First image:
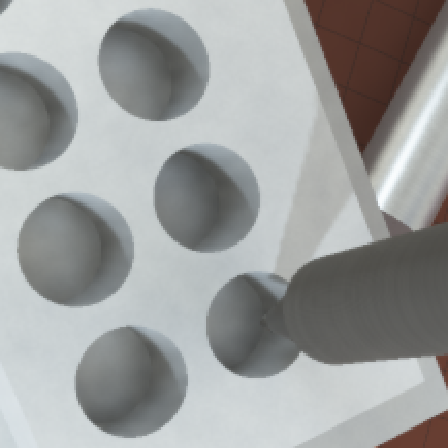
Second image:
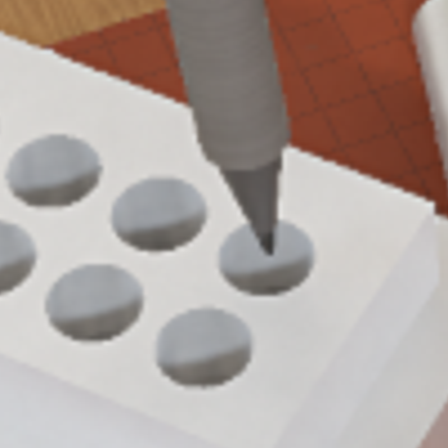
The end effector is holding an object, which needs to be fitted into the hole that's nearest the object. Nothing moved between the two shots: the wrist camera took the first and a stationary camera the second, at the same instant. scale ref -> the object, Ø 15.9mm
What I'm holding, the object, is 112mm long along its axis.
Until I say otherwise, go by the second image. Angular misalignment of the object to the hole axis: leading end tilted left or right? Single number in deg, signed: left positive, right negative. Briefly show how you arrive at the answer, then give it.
Leading end at [269, 252]
50 mm back along its center line: [225, 51]
If it were straight, that would be at [246, 67]
The difference has a component of 18.0 px left
At about 6.04 px/mm, that's 18.0 / 6.04 = 3.0 mm
Its rear end leans asin(3.0 / 50) = 3° that way, so its leading end points right
Answer: -3

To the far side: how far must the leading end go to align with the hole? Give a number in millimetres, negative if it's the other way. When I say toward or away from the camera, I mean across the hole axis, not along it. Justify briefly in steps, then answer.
The second image: leading end at [269, 252], hole at [266, 257]
The first image: leading end at [264, 322], hole at [258, 325]
Let g be the gap along the axis, d the offset away from the second image's camera, and s the offset to the right in the second image
s ≈ 0.7 mm
In the second image it looks 0.8 mm out along the axis: 0.62 g + 0.79 d = 0.8
In the first image it looks -0.5 mm across the axis (down is positive): -0.91 d + 0.41 s = -0.5
Solving: g = 0.2 mm, d = 0.9 mm
Answer: -0.9

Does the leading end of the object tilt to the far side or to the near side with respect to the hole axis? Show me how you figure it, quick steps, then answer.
If it were straight, the object would be seen about 38° from end-on
It's seen about 43° from end-on
Its rear end leans 43 - 38 = 5° to the far side, so its leading end points to the near side
Answer: Near side
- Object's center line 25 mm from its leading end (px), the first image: [323, 312]
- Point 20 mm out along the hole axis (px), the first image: [304, 330]
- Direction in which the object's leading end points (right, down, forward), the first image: [-0.48, 0.08, 0.87]
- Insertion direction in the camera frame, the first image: [-0.48, -0.03, 0.87]
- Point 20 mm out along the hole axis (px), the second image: [257, 187]
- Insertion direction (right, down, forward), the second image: [-0.01, 0.57, 0.82]
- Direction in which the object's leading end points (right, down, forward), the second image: [0.06, 0.63, 0.77]
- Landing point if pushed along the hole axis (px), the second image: [269, 253]
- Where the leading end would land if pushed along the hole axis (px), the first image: [264, 322]
